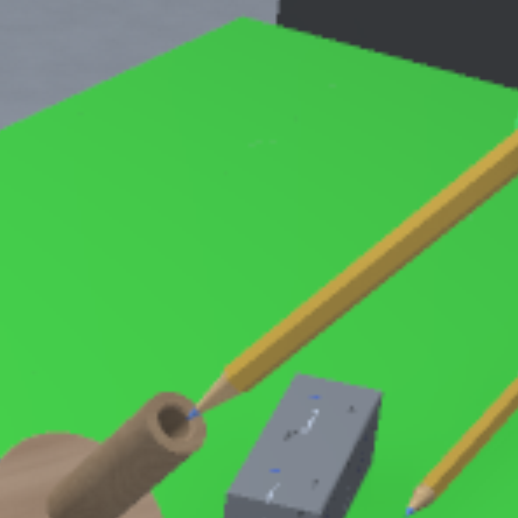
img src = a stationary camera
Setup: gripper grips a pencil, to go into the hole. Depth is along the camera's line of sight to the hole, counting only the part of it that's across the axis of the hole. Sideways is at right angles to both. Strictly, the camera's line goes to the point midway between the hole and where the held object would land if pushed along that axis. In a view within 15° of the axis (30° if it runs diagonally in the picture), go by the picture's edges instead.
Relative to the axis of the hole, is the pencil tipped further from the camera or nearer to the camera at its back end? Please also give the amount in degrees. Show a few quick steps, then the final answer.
If it were straight, the pencil would be seen about 41° from end-on
It's seen about 61° from end-on
Its back end leans 61 - 41 = 20° further from the camera, so its leading end points nearer to the camera
=> 20° further
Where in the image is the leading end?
[187, 419]
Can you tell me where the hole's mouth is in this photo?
[176, 422]
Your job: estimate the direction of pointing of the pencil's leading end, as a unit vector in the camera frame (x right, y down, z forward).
[-0.63, 0.56, 0.54]
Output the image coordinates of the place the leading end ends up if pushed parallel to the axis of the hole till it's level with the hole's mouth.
[181, 424]
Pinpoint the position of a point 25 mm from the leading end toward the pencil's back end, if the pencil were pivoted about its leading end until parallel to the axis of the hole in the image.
[245, 368]
